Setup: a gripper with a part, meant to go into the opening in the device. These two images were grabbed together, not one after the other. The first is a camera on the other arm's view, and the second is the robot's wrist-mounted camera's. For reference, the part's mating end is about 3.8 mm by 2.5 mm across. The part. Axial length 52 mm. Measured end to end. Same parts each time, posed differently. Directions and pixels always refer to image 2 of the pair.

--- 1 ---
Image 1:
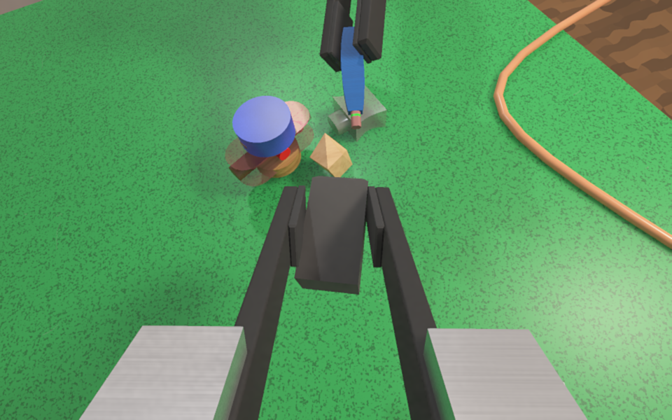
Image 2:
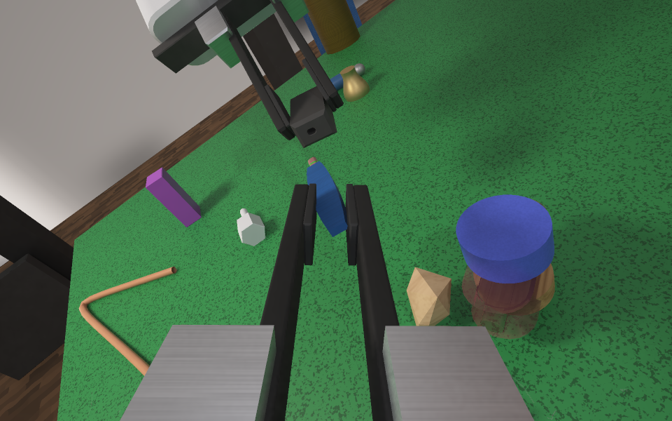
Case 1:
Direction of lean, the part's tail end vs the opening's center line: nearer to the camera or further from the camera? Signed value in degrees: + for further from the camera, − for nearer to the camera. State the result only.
-7
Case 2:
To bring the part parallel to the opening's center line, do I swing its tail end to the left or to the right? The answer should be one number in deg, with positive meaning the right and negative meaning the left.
-7
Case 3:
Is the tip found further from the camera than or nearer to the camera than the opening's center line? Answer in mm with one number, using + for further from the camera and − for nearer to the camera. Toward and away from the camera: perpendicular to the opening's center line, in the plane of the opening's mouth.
+0.9
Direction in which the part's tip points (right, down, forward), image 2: [-0.21, -0.50, 0.84]

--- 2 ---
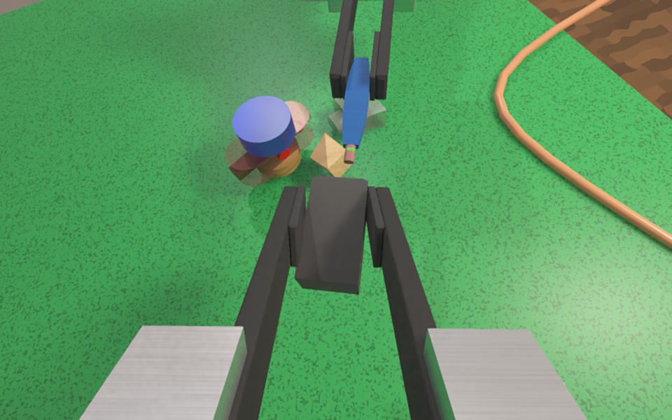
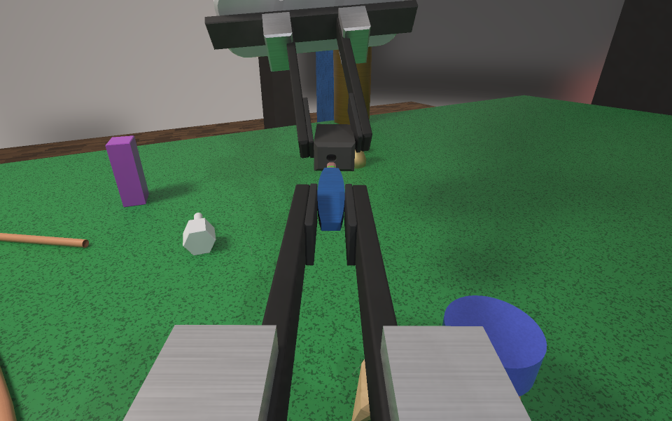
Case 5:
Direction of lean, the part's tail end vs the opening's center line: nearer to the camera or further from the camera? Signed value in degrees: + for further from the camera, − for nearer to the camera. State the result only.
0
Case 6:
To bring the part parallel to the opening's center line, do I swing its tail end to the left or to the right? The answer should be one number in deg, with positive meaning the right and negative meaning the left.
0
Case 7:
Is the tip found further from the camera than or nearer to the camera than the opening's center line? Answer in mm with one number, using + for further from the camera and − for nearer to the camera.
0.0
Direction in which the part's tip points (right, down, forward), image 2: [-0.01, -0.45, 0.89]

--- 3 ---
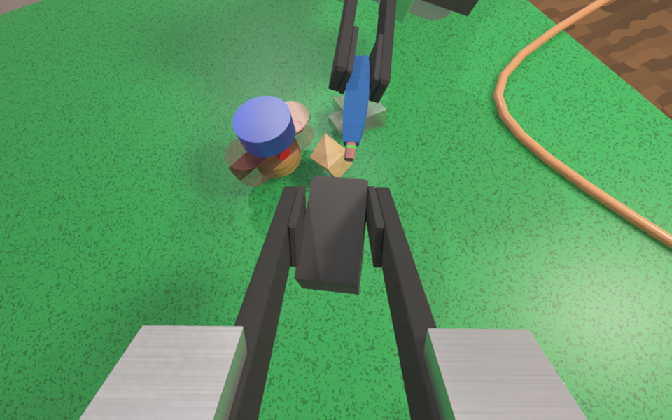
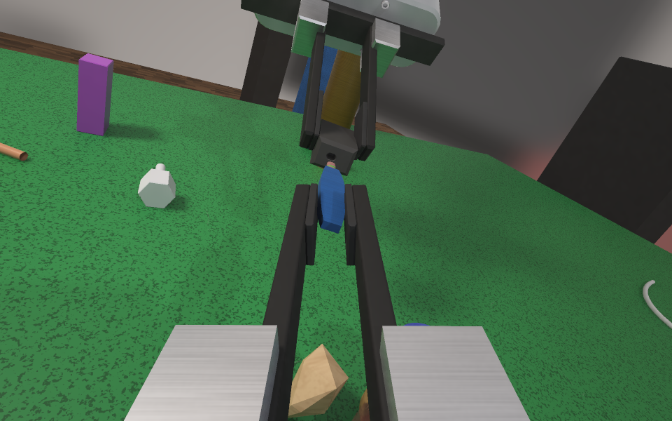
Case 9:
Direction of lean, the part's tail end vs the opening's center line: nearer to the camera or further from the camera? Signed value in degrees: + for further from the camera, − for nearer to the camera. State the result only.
0
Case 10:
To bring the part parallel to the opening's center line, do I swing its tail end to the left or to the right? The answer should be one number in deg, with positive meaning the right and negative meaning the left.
0
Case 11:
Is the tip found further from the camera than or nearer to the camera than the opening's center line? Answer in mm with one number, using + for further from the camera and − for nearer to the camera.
0.0
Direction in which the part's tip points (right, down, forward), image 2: [-0.01, -0.45, 0.89]

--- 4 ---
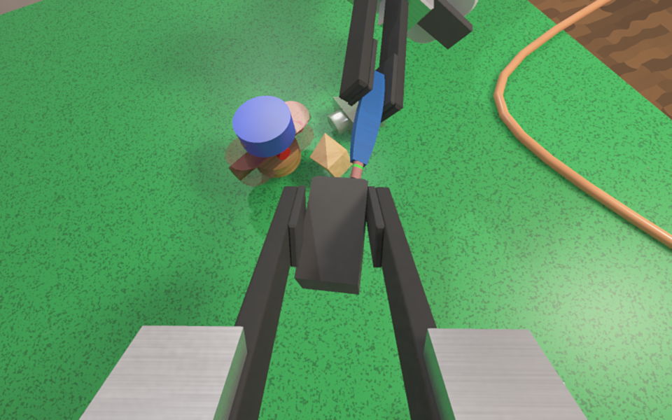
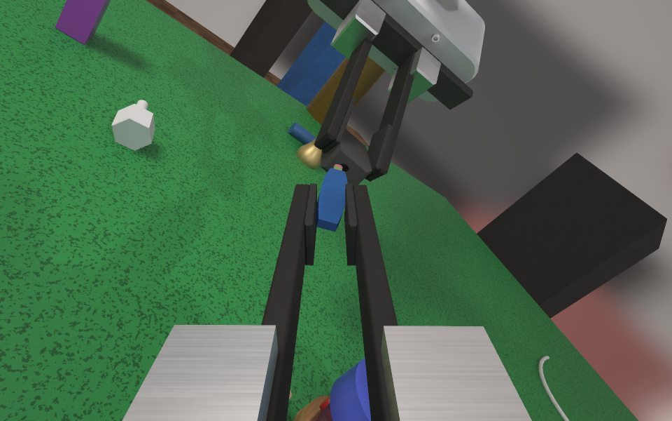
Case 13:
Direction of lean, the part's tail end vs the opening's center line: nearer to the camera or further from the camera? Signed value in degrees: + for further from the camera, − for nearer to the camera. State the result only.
-2
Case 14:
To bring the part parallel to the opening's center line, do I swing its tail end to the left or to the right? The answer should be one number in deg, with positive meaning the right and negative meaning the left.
+4
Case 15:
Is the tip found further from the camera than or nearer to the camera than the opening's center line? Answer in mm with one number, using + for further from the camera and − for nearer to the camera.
-1.5
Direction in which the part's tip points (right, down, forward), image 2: [0.07, -0.42, 0.90]
